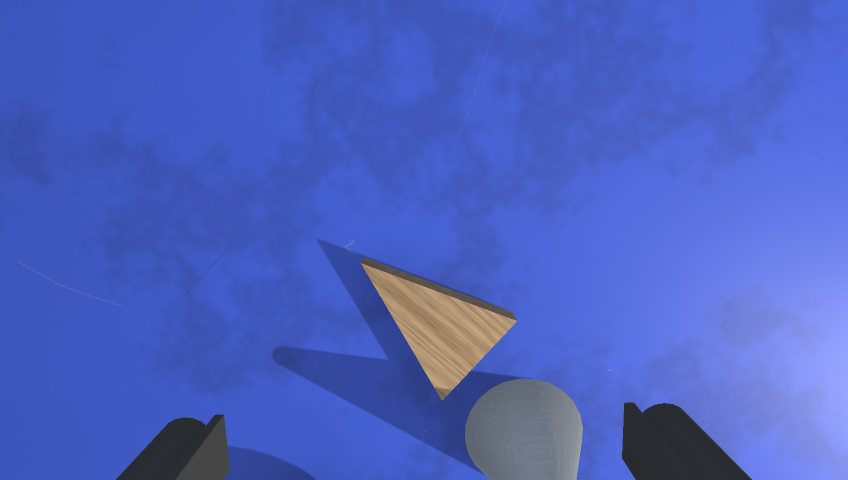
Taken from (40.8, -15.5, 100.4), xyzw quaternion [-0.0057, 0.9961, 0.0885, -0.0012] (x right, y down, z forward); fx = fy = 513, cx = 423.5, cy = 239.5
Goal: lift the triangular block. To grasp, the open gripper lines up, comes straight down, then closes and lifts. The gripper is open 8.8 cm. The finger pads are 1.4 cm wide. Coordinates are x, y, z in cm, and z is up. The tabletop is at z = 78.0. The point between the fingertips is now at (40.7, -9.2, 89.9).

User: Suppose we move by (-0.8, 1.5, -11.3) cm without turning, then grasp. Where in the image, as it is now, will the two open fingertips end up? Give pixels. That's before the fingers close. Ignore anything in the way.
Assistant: (341, 329) and (539, 323)

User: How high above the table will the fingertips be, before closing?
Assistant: 0.6 cm

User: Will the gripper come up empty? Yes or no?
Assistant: No

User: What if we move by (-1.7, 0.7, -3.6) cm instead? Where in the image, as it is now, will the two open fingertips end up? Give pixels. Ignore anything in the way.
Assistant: (331, 395) and (629, 386)

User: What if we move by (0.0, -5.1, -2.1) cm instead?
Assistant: (248, 202) and (605, 190)

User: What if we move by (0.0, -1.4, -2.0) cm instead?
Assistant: (254, 348) and (596, 337)

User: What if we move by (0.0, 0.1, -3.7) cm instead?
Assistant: (274, 375) and (574, 366)

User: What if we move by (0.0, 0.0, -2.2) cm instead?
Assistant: (258, 395) and (590, 385)
